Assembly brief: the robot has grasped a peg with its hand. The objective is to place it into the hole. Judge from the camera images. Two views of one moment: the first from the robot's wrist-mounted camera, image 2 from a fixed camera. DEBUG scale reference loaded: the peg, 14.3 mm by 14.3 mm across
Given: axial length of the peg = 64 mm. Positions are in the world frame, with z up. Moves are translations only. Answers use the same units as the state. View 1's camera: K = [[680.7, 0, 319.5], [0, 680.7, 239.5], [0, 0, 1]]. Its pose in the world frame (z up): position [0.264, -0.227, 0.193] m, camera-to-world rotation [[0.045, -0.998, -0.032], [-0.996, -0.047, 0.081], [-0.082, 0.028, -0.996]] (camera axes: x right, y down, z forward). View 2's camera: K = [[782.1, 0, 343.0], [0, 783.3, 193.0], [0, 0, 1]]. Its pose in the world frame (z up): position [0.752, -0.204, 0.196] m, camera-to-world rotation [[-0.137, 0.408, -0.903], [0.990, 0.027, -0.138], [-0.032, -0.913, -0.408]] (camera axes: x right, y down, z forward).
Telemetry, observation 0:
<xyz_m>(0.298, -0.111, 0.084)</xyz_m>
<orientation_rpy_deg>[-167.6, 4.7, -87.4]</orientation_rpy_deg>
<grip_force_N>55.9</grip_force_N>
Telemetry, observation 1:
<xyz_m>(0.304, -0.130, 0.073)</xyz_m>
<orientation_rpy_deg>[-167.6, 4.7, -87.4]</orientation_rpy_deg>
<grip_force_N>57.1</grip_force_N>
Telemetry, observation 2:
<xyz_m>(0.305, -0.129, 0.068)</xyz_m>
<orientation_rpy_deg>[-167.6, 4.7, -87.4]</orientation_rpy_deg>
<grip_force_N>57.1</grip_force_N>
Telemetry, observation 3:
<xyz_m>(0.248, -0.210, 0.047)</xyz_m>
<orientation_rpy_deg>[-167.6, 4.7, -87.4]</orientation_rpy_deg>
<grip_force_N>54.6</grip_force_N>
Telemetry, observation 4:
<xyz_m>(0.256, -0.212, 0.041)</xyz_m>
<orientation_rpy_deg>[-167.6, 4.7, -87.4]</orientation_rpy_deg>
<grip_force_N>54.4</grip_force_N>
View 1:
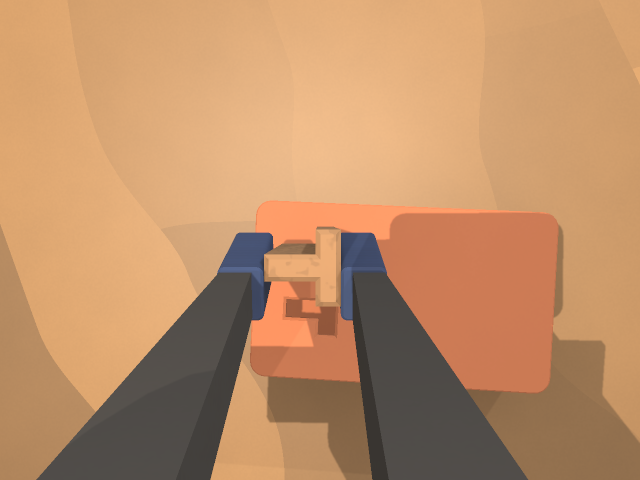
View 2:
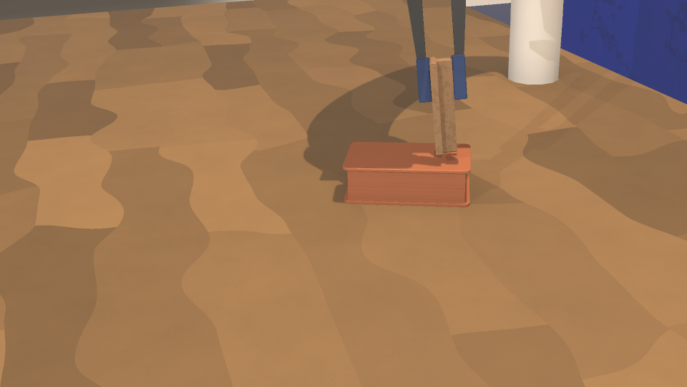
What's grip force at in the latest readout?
54.4 N
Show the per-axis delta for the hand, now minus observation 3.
(0.008, -0.002, -0.006)
